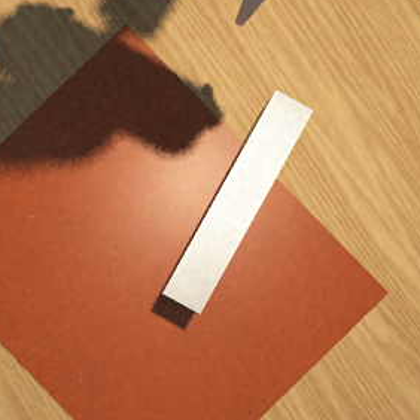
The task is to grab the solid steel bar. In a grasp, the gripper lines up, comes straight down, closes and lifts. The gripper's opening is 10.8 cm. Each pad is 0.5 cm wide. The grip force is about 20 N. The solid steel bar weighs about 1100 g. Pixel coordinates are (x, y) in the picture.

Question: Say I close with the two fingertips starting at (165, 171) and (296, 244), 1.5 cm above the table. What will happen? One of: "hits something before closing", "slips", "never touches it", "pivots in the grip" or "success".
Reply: success
